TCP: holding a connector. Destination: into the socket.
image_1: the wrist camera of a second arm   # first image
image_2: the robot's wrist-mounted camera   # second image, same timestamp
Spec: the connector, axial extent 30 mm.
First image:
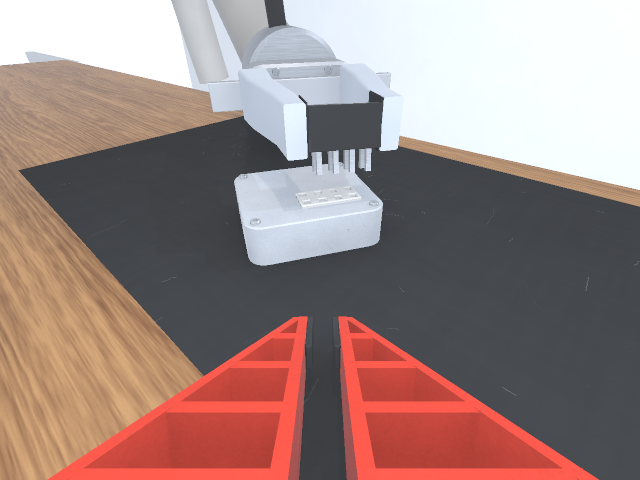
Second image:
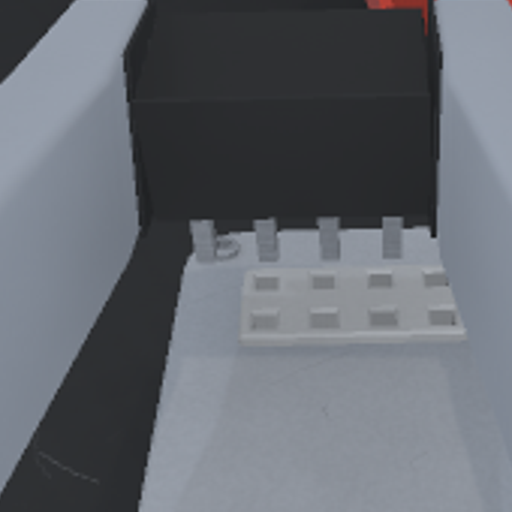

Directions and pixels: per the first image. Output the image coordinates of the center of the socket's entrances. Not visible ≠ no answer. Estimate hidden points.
(328, 194)

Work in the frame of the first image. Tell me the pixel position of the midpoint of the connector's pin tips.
(341, 171)

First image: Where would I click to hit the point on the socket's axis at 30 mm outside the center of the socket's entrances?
(328, 134)

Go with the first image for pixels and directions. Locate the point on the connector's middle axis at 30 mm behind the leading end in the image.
(340, 104)

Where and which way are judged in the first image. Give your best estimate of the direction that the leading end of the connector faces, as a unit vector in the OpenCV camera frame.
[0.03, 0.92, 0.40]

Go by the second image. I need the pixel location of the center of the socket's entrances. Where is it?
(352, 297)

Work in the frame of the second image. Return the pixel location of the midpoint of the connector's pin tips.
(301, 231)

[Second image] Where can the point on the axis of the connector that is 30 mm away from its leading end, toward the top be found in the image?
(285, 51)

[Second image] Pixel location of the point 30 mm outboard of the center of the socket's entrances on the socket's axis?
(352, 105)

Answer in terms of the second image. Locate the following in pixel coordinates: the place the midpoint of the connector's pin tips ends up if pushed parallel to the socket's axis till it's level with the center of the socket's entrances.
(303, 301)

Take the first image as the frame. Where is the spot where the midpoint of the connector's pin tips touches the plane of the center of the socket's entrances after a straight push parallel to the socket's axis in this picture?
(340, 192)

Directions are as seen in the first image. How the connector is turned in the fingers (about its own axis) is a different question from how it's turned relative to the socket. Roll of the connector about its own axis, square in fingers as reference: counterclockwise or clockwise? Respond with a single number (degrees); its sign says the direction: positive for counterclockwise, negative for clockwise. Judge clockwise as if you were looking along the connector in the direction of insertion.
0

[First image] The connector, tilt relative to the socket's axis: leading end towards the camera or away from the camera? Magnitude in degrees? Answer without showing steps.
towards, 11°

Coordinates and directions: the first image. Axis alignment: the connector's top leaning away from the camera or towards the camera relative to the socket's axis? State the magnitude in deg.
away, 11°

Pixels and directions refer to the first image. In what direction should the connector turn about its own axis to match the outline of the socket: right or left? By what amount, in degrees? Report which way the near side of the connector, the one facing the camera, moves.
right, 2°

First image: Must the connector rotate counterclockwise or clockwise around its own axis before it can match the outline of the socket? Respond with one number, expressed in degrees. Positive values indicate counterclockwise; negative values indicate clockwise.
+2

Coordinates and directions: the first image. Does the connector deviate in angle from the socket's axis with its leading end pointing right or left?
right

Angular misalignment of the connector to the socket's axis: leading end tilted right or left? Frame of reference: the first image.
right

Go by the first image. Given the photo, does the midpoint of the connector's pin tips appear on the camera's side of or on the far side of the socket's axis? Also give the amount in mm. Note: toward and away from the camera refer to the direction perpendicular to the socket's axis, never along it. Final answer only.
far side, 3 mm

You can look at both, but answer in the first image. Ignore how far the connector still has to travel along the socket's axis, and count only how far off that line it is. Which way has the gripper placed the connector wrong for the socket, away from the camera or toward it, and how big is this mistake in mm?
Away from the camera, 3 mm.

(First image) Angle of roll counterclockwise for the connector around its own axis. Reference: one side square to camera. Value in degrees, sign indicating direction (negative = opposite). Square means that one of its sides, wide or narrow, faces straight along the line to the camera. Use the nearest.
+17

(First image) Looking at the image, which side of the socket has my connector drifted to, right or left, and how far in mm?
Right, 6 mm

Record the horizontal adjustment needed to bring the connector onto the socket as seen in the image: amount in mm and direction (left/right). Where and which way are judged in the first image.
6 mm left

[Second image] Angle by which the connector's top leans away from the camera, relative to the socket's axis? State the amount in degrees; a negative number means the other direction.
-11

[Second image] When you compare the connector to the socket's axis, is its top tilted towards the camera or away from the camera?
towards
